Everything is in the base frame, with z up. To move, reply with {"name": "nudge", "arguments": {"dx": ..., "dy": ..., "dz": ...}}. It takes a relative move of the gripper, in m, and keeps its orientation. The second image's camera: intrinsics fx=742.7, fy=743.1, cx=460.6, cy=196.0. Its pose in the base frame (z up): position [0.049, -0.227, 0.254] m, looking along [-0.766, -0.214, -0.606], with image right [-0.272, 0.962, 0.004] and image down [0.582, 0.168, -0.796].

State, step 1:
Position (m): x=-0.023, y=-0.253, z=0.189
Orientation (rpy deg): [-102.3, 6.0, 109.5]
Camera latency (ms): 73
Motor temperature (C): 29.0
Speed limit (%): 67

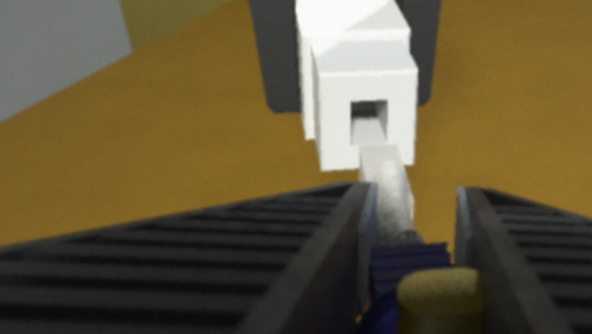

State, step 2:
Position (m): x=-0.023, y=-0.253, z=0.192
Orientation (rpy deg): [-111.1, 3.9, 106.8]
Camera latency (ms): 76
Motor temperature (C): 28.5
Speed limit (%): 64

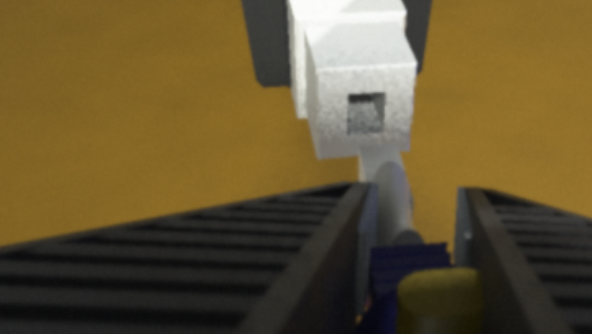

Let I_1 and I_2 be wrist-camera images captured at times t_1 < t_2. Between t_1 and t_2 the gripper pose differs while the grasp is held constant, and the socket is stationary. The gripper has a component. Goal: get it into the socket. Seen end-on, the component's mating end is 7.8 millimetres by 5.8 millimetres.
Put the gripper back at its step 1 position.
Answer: {"name": "nudge", "arguments": {"dx": 0.000, "dy": 0.000, "dz": -0.003}}
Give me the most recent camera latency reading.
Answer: 76 ms
